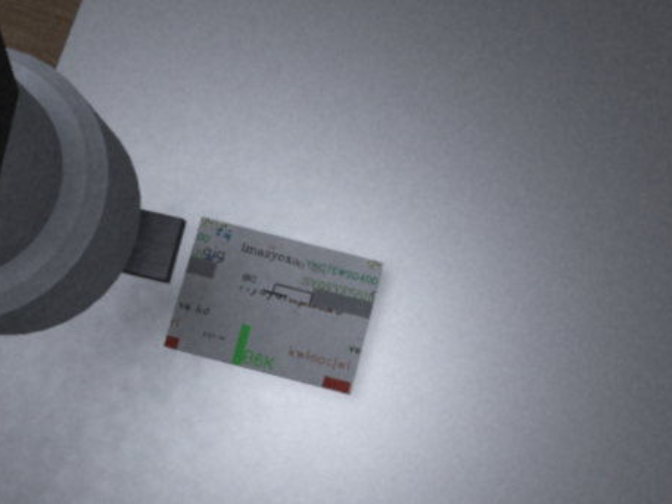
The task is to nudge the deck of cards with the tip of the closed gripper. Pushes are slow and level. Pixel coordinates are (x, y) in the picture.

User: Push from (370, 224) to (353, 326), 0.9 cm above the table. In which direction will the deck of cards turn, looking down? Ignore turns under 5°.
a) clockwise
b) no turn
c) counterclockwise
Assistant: a

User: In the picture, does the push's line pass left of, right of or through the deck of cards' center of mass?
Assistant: Right of it

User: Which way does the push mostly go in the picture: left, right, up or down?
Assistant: down
